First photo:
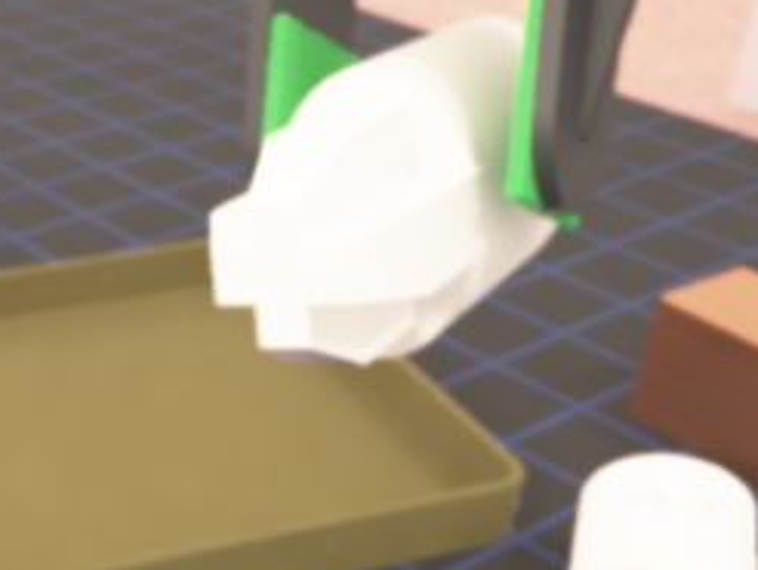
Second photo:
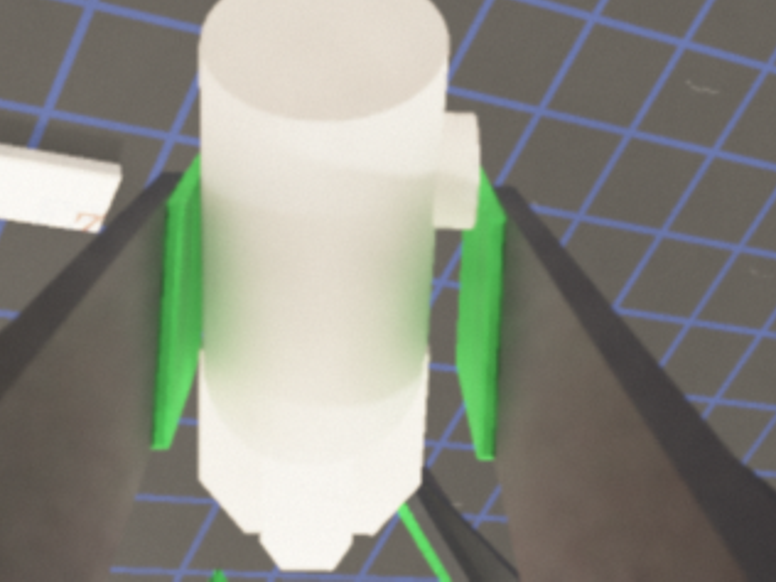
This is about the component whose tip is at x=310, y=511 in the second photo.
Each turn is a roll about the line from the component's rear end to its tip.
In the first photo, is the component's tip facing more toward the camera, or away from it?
toward
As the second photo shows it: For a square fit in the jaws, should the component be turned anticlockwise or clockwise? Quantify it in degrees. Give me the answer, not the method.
0.0°
